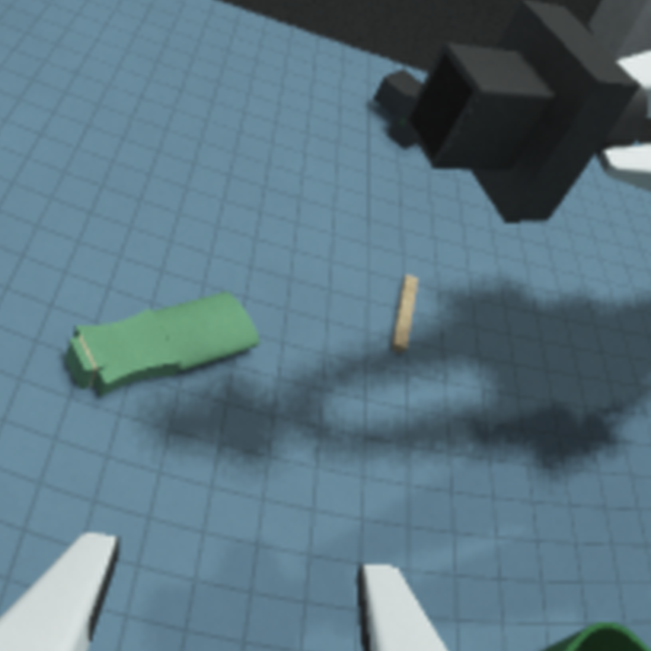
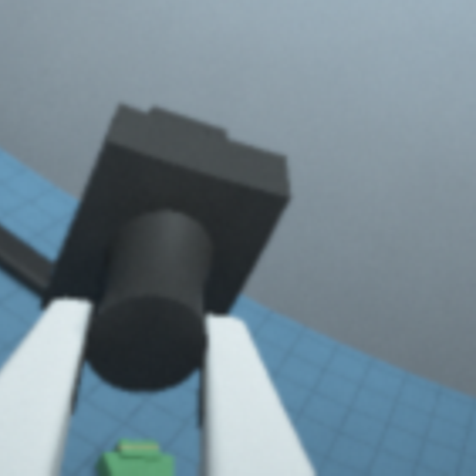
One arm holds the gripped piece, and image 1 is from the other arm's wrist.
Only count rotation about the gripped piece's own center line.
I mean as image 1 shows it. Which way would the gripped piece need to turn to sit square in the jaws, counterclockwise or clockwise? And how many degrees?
14 deg clockwise
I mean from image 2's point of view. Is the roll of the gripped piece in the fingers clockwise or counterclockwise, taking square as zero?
Clockwise
